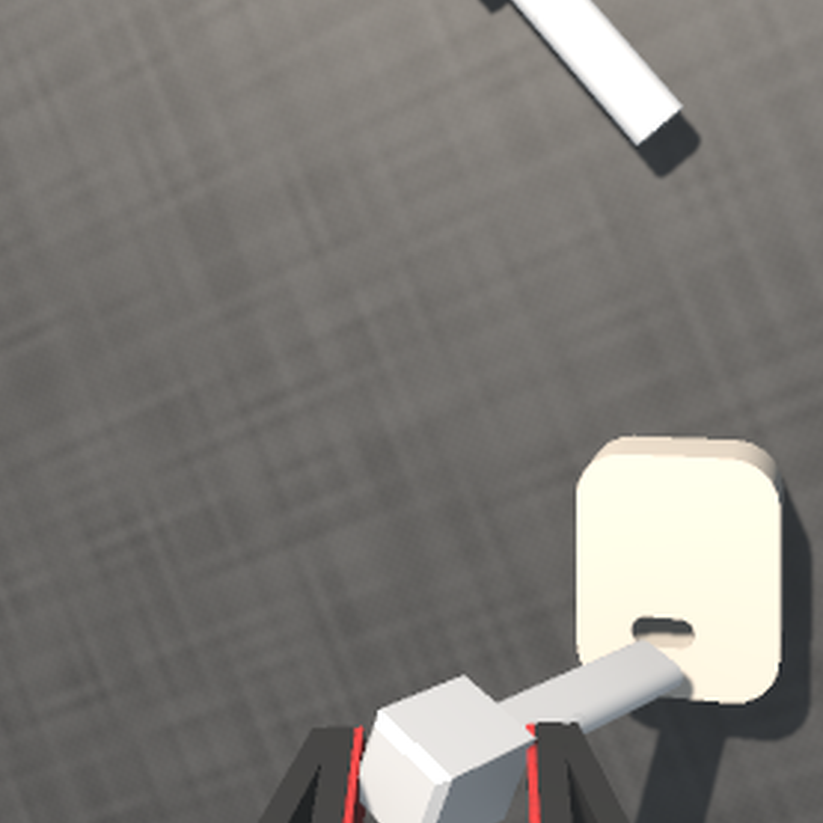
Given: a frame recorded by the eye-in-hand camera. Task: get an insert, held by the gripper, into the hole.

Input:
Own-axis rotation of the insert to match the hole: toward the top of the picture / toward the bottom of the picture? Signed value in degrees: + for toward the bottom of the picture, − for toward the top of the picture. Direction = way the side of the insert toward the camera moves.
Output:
-23
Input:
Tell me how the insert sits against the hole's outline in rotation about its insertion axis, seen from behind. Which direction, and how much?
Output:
Clockwise, 23 degrees
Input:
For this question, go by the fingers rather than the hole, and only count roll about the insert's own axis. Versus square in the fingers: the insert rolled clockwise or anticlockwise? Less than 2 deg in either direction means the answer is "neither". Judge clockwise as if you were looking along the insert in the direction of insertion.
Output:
Clockwise
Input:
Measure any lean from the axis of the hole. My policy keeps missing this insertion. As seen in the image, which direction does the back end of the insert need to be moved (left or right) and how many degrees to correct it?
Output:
Right, 25 degrees
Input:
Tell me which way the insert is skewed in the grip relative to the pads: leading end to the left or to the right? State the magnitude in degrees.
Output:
40 deg right
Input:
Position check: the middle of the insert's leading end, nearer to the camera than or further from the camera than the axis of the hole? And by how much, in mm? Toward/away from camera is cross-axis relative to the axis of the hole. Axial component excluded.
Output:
3.4 mm further
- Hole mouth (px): (663, 632)
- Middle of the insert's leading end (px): (657, 663)
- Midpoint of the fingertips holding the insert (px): (446, 754)
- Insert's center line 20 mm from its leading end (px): (562, 708)
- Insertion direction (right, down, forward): [0.28, -0.08, 0.96]
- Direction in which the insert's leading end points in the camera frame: [0.67, -0.04, 0.74]
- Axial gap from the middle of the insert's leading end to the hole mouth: 1.8 mm
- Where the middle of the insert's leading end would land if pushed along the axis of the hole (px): (659, 658)
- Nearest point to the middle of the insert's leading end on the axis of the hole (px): (661, 637)
